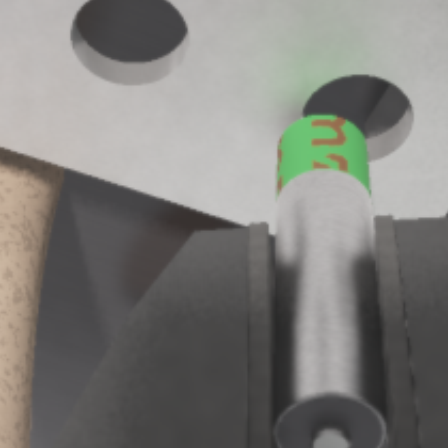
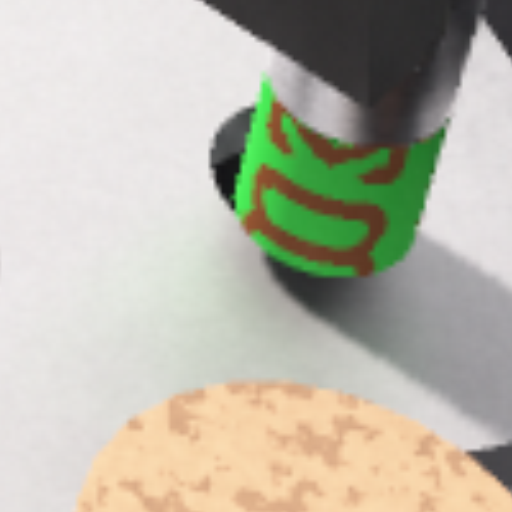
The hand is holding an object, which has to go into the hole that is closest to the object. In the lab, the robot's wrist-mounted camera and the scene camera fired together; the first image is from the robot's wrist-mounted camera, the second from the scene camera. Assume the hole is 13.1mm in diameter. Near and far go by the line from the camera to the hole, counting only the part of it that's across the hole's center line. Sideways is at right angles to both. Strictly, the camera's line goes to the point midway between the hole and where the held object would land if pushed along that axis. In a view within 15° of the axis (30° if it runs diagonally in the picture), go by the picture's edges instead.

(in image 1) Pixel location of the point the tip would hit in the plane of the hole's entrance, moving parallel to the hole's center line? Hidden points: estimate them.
(321, 139)

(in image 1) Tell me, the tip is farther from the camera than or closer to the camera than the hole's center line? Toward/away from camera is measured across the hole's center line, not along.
farther

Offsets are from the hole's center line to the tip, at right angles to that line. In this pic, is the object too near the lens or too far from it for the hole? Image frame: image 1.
Too far

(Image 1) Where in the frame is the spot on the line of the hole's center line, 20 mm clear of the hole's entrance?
(369, 238)

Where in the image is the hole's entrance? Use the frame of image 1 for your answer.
(357, 120)

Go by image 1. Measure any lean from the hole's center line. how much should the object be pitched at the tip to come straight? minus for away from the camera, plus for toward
+4°

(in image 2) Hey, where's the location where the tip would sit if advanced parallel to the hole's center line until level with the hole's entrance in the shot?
(314, 239)

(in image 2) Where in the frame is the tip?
(323, 216)

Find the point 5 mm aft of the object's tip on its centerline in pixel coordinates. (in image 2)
(340, 155)

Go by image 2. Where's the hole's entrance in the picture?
(319, 179)

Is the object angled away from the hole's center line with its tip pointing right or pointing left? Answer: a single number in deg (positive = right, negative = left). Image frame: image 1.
+1

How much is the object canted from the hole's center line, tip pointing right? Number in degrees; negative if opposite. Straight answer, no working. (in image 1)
+1

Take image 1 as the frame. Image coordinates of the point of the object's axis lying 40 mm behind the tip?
(329, 402)

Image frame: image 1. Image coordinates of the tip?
(322, 150)
